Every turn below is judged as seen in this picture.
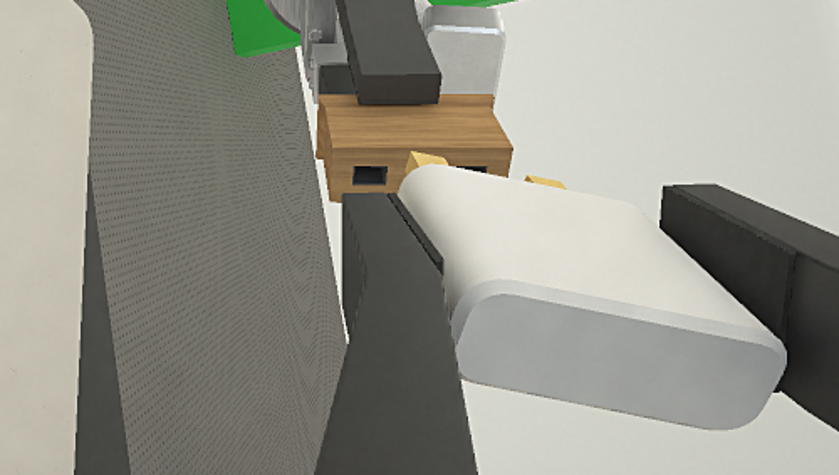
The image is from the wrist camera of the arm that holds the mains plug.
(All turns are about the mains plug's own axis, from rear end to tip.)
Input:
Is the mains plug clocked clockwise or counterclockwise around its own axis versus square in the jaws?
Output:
Clockwise

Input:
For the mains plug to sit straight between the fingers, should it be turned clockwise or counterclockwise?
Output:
Counterclockwise
